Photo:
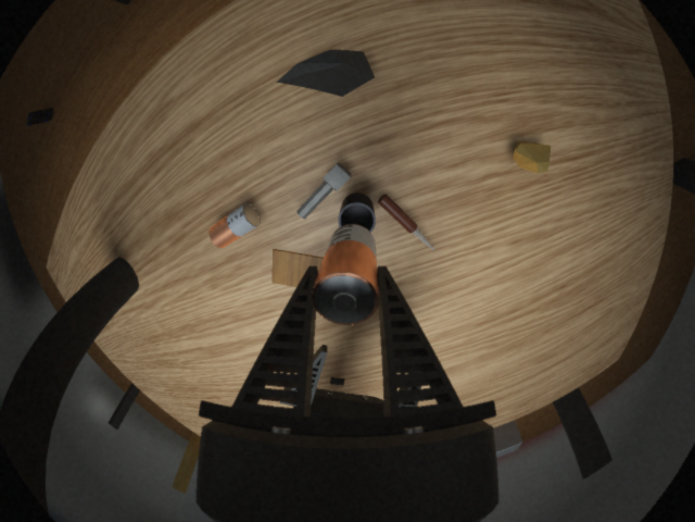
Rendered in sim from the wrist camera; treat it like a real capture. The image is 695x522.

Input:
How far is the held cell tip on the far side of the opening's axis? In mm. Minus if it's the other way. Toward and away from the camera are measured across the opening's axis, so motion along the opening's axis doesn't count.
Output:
-6.1

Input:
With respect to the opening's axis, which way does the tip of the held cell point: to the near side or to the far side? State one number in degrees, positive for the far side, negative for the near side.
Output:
0

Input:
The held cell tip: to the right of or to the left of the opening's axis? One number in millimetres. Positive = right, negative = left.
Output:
-2.0

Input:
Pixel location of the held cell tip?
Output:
(352, 245)

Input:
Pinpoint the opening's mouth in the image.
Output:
(356, 221)

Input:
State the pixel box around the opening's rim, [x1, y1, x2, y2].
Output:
[340, 204, 373, 236]

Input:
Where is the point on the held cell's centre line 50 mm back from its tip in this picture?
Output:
(344, 301)

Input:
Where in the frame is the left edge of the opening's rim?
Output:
(340, 220)

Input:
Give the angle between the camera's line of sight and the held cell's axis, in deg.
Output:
25°

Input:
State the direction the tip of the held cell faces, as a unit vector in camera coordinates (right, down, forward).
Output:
[0.08, -0.48, 0.87]

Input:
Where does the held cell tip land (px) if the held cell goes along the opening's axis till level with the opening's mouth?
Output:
(354, 213)

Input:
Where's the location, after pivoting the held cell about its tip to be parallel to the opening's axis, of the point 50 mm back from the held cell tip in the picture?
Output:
(348, 301)
